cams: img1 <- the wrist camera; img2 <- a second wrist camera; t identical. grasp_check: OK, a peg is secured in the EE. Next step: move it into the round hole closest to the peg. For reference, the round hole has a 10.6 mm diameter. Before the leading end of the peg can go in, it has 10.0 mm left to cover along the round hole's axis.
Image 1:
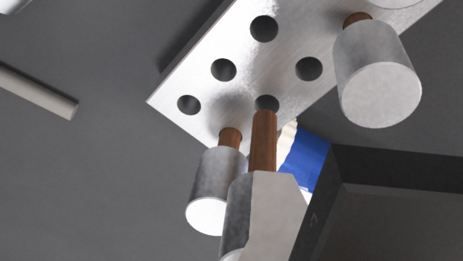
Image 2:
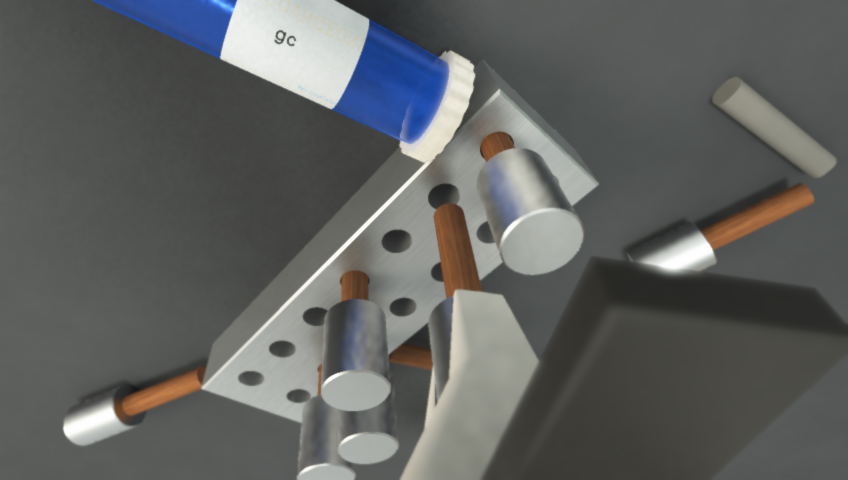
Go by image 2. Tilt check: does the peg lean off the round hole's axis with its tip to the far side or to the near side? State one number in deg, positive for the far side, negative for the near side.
-1

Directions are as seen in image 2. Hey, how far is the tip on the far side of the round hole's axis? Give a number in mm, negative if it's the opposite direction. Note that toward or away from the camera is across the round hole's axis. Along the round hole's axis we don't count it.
0

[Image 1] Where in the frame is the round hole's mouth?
(266, 105)

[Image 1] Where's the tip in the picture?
(265, 119)

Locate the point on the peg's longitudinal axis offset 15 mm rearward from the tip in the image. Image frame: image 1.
(263, 142)

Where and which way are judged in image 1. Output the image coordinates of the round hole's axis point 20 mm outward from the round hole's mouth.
(263, 134)

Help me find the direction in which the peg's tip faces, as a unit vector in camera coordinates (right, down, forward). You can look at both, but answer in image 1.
[0.10, -0.58, 0.81]

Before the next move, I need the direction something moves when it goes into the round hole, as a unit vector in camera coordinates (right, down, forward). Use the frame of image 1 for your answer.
[0.13, -0.60, 0.79]

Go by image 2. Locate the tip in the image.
(448, 215)

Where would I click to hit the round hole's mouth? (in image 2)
(444, 197)

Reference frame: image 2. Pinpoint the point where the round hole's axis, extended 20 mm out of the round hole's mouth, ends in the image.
(453, 235)

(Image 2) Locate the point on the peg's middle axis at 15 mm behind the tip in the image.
(455, 247)

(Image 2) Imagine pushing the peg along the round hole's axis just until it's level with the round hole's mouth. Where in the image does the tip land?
(444, 197)

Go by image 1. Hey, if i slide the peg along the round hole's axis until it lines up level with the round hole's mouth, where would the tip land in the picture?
(266, 105)
